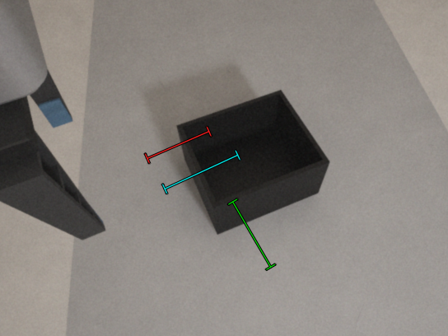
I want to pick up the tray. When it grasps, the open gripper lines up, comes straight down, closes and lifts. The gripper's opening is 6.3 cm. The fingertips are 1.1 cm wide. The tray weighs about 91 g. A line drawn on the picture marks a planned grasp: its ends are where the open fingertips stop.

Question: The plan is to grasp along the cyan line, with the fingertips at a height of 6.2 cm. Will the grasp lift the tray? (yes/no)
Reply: no
